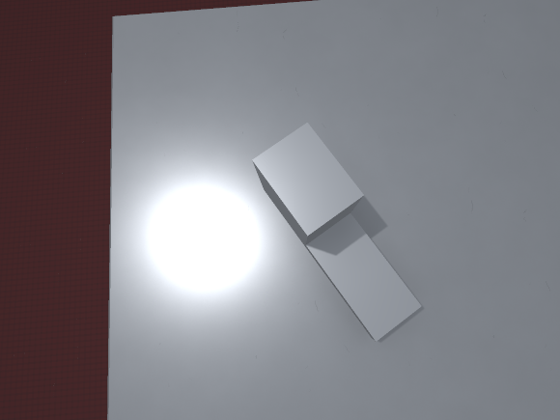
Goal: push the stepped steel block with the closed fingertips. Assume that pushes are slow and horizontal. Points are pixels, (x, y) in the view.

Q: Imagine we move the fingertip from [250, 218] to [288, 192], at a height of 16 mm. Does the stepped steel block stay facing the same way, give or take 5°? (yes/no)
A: no
